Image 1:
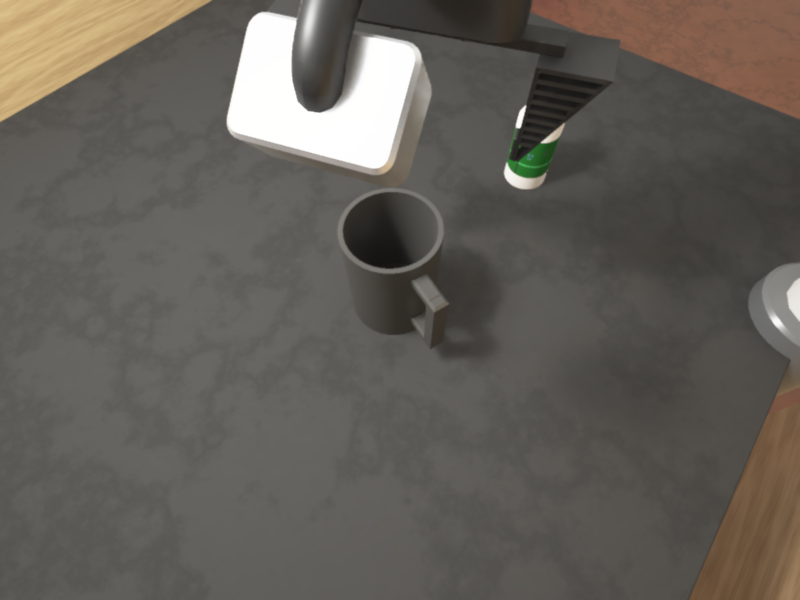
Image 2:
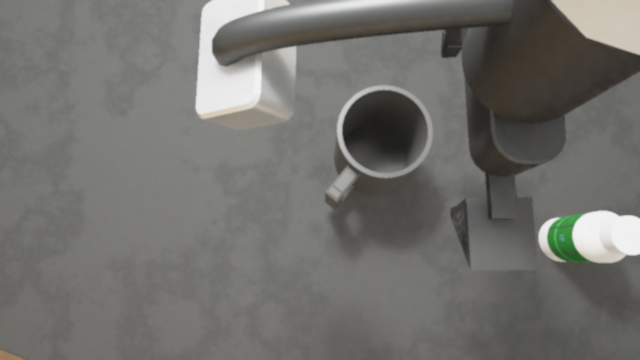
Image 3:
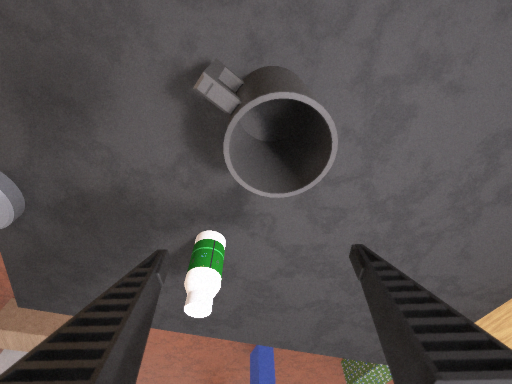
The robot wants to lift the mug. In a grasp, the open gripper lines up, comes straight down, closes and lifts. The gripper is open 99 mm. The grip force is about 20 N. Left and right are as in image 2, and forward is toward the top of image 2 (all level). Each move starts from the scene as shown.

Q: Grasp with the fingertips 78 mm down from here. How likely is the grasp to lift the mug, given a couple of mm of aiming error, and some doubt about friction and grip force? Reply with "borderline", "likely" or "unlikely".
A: unlikely

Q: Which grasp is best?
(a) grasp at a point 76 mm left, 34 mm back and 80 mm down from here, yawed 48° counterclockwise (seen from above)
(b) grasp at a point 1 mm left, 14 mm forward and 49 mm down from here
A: (a)

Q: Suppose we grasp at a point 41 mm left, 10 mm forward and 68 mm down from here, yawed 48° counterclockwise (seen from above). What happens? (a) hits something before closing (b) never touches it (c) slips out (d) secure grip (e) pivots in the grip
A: d

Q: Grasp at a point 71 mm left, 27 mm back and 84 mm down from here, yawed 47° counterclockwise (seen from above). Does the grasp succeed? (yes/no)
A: yes

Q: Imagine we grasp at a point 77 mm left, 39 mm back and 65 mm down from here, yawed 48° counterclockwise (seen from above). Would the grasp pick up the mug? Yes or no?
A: No

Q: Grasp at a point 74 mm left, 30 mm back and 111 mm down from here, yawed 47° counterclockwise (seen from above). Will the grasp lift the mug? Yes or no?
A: Yes

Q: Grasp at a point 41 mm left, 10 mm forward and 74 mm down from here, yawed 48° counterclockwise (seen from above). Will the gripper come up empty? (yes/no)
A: no

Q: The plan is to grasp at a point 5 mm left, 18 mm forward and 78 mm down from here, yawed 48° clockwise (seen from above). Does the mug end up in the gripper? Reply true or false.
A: false

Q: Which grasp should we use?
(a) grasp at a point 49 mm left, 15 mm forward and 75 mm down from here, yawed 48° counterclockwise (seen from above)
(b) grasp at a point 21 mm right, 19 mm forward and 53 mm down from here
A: (a)
